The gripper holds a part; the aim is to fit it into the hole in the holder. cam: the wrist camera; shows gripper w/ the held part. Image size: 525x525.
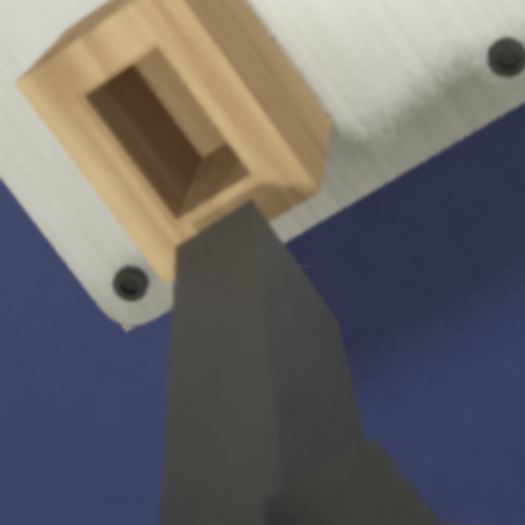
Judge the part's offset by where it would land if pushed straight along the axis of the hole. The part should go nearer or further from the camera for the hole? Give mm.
Nearer, 8.6 mm.
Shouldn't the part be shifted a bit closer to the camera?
Yes
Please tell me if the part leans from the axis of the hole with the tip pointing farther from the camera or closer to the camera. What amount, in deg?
farther, 5°
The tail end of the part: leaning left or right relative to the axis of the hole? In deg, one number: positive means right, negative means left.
7
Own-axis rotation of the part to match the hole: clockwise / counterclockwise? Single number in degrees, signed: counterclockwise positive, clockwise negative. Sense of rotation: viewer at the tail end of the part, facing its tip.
2
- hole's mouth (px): (166, 137)
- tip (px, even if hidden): (256, 281)
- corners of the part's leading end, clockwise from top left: (183, 245), (250, 203), (329, 317), (263, 357)
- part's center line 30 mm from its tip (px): (275, 468)
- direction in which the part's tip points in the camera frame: [0.00, -0.22, 0.98]
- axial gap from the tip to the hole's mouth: 4.5 mm
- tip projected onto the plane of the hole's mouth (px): (262, 259)
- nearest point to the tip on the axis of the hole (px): (157, 154)
